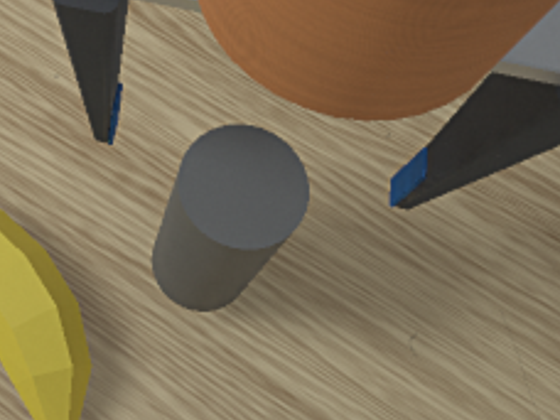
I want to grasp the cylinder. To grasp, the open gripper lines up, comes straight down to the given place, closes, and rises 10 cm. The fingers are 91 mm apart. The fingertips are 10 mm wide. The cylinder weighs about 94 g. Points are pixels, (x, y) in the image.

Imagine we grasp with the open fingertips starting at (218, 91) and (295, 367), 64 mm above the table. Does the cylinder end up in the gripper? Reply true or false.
true
